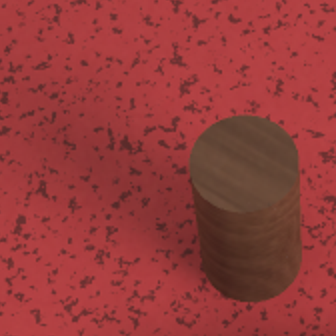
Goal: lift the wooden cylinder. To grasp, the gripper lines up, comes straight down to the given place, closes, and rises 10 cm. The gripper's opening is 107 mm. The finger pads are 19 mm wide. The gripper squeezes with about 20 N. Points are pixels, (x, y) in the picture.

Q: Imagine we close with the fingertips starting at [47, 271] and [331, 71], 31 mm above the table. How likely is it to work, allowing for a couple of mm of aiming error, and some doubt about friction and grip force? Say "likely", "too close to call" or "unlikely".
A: unlikely
